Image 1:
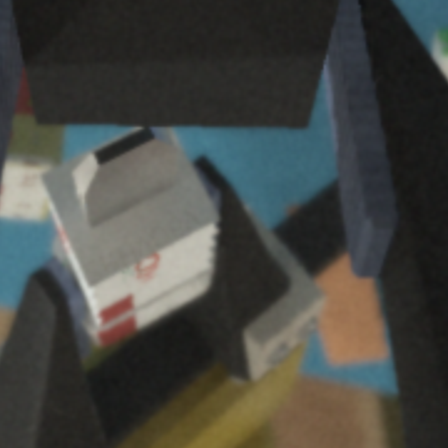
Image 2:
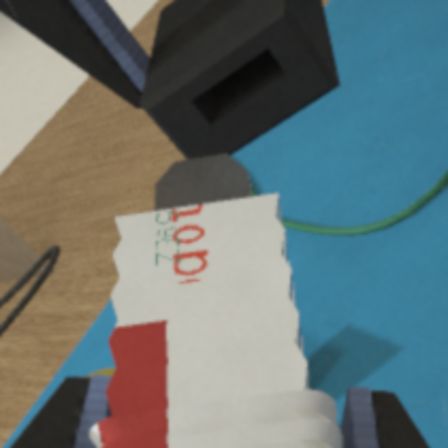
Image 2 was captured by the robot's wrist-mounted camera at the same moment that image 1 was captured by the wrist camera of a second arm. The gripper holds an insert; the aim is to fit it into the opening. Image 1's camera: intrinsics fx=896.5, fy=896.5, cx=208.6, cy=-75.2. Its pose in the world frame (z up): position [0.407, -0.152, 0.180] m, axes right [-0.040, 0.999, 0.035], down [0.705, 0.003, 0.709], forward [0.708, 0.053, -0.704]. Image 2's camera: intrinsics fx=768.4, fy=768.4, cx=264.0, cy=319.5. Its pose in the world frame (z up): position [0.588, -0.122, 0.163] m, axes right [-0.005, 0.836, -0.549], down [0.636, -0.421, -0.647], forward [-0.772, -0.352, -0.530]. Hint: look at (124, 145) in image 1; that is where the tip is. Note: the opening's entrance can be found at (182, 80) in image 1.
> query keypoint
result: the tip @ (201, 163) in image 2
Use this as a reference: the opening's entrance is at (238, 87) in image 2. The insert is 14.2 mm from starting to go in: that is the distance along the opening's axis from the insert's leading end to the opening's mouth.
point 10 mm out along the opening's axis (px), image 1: (180, 130)
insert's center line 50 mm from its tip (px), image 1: (134, 260)
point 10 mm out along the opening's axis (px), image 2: (238, 120)
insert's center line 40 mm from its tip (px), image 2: (218, 410)
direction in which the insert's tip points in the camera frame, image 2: [-0.09, -0.74, 0.66]
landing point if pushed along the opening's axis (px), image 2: (205, 113)
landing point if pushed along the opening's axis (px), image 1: (120, 75)
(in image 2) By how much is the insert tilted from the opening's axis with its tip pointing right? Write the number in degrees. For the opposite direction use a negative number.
-5
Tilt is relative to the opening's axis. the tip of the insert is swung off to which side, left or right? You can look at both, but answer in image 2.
left
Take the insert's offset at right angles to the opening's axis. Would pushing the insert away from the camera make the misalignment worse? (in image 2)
Yes
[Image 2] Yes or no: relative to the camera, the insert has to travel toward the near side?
Yes
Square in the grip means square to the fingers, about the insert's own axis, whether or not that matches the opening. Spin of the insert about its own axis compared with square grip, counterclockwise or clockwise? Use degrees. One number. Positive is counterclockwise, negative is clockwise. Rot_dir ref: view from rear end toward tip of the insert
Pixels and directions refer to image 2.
10
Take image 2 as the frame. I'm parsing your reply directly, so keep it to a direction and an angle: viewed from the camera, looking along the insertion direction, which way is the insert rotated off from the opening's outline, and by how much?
clockwise 28°
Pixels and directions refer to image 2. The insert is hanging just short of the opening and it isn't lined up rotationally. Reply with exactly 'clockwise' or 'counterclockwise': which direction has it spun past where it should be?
clockwise
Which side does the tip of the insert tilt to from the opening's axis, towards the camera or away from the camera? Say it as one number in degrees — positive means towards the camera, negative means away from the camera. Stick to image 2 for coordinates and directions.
6
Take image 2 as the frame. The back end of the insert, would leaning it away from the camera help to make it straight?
No
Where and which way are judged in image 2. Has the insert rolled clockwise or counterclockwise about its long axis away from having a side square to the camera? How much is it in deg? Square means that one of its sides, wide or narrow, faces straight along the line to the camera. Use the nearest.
counterclockwise, 7 degrees
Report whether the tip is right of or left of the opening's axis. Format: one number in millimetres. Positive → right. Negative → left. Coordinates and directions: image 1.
-6.2
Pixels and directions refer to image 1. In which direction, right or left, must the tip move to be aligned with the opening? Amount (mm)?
right, 6.2 mm
